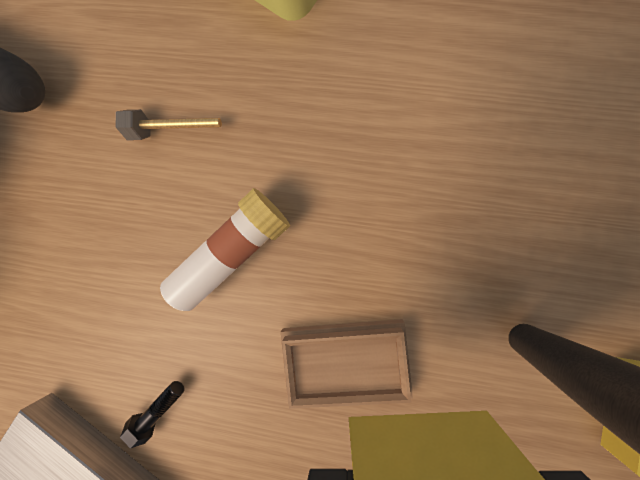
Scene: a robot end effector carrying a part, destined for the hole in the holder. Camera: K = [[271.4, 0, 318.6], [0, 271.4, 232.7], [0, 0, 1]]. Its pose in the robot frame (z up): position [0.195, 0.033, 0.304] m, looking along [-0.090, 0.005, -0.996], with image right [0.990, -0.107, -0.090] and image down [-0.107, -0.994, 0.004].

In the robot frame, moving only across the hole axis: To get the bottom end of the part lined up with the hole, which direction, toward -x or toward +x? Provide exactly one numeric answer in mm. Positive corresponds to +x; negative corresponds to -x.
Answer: -21.0
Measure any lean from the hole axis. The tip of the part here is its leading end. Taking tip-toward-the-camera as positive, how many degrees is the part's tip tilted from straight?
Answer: 2.1 degrees
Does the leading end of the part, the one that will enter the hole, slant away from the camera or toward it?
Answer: toward
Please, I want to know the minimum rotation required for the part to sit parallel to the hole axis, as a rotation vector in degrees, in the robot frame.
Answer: [-2, -2, 0]
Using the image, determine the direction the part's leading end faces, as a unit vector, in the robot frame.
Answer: [-0.04, 0.03, -1.00]
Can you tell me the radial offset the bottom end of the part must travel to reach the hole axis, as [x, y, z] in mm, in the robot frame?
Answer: [-21.0, 2.0, 0.0]
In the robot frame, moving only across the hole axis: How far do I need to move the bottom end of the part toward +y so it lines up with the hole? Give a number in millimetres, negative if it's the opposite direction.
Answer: 2.0
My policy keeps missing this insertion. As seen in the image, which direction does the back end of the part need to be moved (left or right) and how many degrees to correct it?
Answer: Left, 2.2 degrees
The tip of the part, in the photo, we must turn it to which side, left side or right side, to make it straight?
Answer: right
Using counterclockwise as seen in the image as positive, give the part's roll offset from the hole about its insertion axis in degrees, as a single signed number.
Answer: -1.7
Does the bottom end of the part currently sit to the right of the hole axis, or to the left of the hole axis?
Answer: right
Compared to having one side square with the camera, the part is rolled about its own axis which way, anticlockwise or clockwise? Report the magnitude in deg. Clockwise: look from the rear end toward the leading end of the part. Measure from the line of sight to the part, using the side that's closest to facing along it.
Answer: 17.4° clockwise
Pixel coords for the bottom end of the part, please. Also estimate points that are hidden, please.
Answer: (417, 439)
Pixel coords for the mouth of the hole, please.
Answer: (345, 371)
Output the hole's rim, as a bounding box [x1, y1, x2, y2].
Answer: [289, 340, 403, 401]
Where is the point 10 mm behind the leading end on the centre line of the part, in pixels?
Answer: (430, 469)
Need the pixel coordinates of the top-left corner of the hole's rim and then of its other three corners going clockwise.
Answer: (289, 347), (397, 340), (403, 395), (295, 401)
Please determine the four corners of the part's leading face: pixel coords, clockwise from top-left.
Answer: (350, 417), (482, 411), (486, 461), (354, 466)
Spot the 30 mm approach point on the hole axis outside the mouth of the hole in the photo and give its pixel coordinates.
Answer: (346, 417)
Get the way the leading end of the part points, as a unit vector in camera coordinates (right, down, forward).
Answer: [0.05, -0.03, 1.00]
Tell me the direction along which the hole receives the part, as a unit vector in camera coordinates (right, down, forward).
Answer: [0.09, 0.00, 1.00]
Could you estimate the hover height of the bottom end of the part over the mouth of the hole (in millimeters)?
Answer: 38.1
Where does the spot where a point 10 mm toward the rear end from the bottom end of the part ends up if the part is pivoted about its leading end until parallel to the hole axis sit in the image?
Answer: (428, 468)
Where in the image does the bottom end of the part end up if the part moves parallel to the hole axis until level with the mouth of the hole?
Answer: (394, 372)
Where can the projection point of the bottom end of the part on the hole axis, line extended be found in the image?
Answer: (346, 435)
